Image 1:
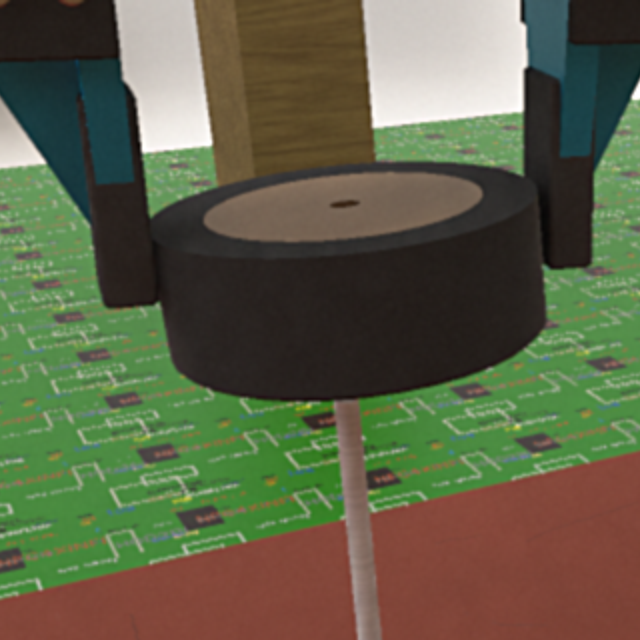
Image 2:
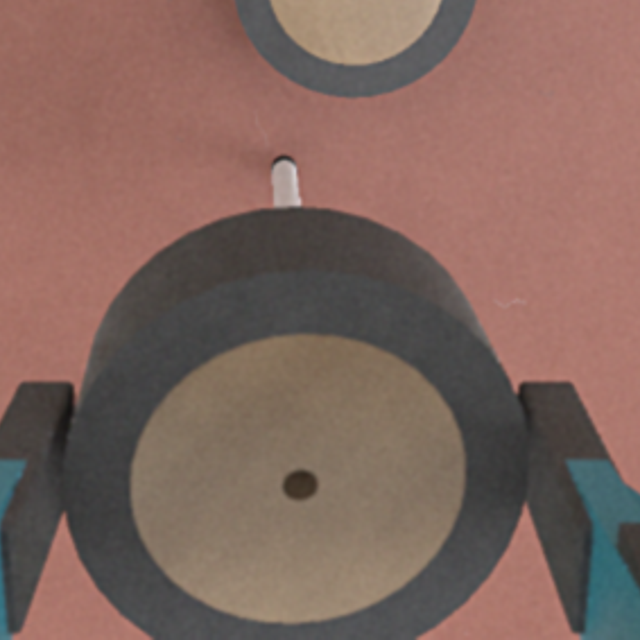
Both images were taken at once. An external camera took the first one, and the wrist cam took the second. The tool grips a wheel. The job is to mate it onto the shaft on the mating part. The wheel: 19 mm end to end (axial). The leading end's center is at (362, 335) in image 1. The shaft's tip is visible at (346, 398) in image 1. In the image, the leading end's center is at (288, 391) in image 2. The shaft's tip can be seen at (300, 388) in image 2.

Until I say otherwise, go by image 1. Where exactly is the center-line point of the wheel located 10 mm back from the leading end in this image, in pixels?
(353, 267)
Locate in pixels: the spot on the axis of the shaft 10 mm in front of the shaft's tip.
(339, 334)
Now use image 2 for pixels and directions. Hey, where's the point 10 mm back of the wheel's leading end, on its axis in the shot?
(294, 437)
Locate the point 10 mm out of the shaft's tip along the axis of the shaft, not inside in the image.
(303, 428)
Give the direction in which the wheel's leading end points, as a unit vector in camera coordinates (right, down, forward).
[-0.08, -0.27, 0.96]
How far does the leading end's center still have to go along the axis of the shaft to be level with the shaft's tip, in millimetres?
12 mm
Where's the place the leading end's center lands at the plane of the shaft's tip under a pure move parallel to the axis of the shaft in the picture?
(286, 346)
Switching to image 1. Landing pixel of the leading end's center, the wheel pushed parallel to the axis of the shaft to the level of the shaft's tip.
(369, 412)
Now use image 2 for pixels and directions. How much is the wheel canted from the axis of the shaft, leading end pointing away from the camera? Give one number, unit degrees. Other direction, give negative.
-0.9
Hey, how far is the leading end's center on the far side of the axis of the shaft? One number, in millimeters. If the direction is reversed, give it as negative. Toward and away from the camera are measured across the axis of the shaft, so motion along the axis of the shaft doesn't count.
-7
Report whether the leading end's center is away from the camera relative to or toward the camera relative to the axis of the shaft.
toward
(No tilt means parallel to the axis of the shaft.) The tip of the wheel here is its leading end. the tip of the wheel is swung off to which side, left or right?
left
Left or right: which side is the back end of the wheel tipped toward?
Right
